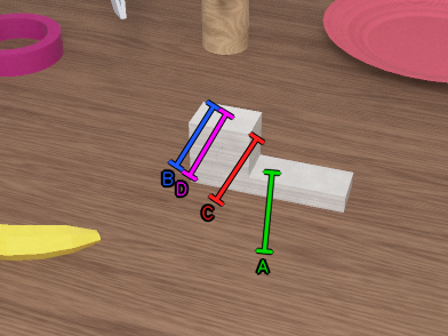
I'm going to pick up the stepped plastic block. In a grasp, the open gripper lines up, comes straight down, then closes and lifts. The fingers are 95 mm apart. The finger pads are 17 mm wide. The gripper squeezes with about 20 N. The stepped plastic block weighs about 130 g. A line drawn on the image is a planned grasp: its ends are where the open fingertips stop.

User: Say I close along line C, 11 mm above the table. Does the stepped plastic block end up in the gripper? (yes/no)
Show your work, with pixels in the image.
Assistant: Open fingertips: [216, 200] and [256, 138]
Way in: clear.
The fingers overlap it by 47 mm from their tips.
Width at the pads: 34 mm
Once gripped, the pads press on it head-on.
Weight: about 130 g
Center of mass: [248, 158], 9 mm horizontally from the middle of where it's gripped
The pads can hold that.
Answer: yes
